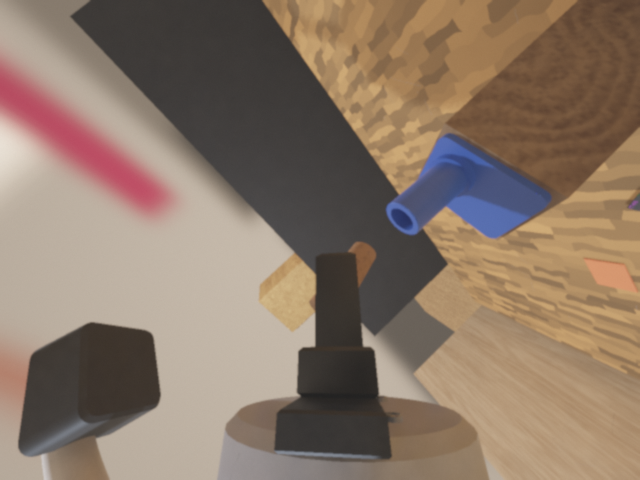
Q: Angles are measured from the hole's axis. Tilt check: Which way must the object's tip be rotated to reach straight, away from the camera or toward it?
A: The tip must be rotated 17° toward the camera.
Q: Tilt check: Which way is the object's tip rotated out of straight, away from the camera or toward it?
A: The tip is rotated 17° away from the camera.
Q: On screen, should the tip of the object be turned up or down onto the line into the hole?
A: down
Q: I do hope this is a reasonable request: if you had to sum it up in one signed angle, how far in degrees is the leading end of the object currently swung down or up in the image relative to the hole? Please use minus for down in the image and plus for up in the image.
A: +11°
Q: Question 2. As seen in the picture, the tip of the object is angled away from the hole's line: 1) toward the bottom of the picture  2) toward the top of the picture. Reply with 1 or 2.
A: 2
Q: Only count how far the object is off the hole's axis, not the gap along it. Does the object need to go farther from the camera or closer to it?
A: Farther from the camera, by 2 mm.
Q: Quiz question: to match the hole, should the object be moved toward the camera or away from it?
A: Away from it
